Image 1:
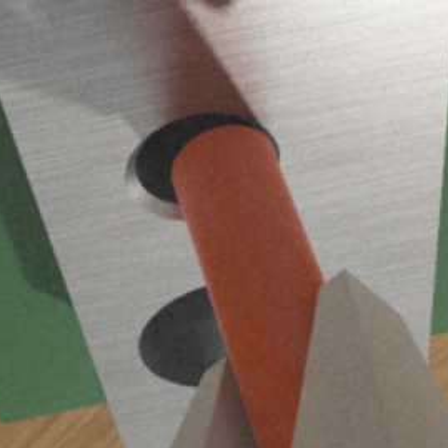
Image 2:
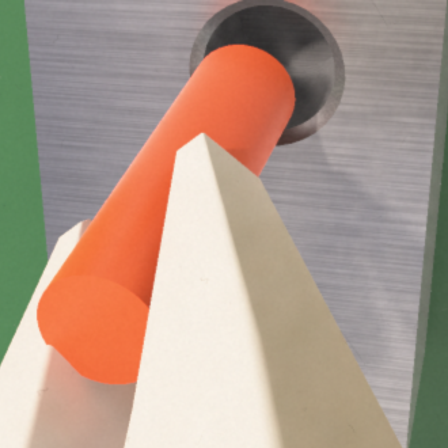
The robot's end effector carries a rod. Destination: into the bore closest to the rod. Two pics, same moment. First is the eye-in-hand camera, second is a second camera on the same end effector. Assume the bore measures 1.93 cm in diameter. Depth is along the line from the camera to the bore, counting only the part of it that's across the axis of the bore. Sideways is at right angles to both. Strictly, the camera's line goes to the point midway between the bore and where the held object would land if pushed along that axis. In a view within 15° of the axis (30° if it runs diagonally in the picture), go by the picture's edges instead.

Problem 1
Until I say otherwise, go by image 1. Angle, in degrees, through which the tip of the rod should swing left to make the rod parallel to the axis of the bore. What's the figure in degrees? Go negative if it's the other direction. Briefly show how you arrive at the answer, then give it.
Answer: Tip at [223, 167]
30 mm back along its center line: [280, 326]
If it were straight, that would be at [264, 340]
The difference has a component of 18.8 px right
At about 7.69 px/mm, that's 18.8 / 7.69 = 2.4 mm
Its tail end leans asin(2.4 / 30) = 5° that way, so its tip points left
So: -5
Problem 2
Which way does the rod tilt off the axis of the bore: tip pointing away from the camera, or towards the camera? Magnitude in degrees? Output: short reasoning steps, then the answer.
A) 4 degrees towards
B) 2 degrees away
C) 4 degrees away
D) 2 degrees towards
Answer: Tip at [223, 167]
30 mm back along its center line: [280, 326]
If it were straight, that would be at [264, 340]
The difference has a component of 8.4 px towards the camera
At about 4.23 px/mm, that's 8.4 / 4.23 = 2.0 mm
Its tail end leans asin(2.0 / 30) = 4° that way, so its tip points away from the camera
So: C
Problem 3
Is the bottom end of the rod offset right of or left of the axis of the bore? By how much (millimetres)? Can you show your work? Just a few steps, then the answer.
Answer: Tip at [223, 167], bore at [203, 169]
Gap along the axis ≈ 2.1 mm
Pushed straight in, it lands at [220, 155]
Its miss has a component of 20.2 px right
Scale that way ≈ 6.98 px/mm
Offset = 20.2 / 6.98 = 2.9 mm
So: 2.9 mm right
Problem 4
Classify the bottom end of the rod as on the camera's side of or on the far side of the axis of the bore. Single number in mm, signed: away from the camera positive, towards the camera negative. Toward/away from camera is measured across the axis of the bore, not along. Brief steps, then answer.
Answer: Image 1: tip at [223, 167], bore at [203, 169]
Image 2: tip at [243, 93], bore at [266, 74]
Let g be the gap along the axis, d the offset away from image 1's camera, and s the offset to the right in image 1
s ≈ 2.9 mm
In image 1 it looks 0.2 mm out along the axis: 0.76 g + 0.65 d - 0.01 s = 0.2
In image 2 it looks 3.8 mm out along the axis: 0.42 g - 0.81 d + 0.4 s = 3.8
Solving: g = 2.1 mm, d = -2.1 mm
So: -2.1
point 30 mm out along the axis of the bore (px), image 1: [241, 340]
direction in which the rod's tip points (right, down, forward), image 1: [-0.26, -0.81, 0.53]
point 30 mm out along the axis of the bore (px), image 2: [220, 167]
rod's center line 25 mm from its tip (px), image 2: [190, 181]
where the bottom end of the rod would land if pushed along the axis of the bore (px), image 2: [246, 87]
